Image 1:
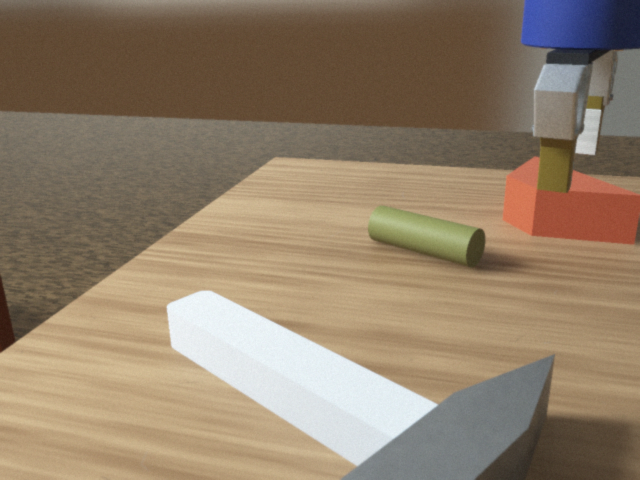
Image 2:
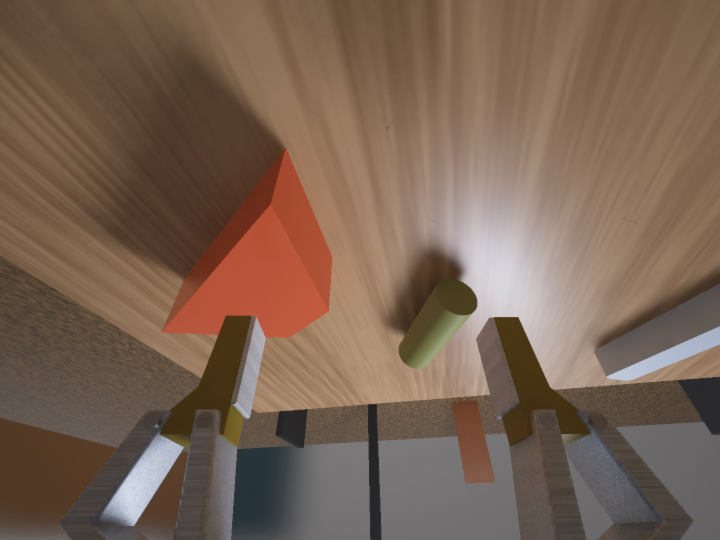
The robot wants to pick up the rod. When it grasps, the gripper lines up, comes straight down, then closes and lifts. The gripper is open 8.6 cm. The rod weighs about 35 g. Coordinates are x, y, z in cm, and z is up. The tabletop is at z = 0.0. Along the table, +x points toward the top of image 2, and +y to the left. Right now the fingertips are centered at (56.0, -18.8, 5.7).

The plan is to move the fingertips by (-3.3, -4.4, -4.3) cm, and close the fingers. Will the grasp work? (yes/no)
no
